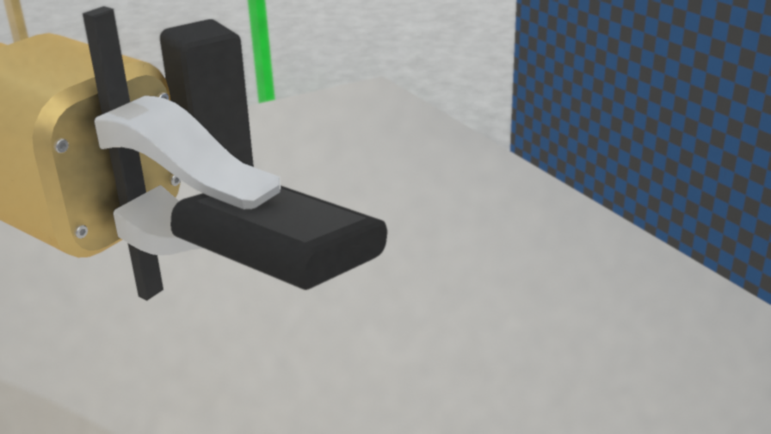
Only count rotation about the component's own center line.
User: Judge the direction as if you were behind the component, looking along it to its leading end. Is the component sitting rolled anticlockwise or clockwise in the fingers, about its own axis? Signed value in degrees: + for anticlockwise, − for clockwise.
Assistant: 13
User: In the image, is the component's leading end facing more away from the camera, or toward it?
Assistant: toward
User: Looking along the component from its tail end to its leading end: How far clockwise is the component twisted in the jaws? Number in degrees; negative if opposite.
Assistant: -13
